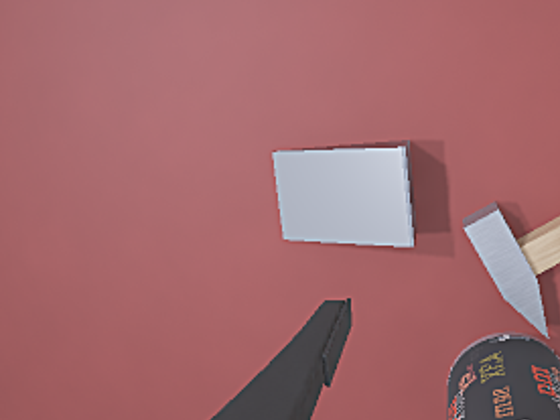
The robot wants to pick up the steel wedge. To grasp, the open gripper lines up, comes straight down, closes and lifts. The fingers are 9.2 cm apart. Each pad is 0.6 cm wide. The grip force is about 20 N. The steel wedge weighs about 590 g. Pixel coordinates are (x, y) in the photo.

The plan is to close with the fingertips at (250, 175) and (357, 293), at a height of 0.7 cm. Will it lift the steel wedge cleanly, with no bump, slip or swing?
No.
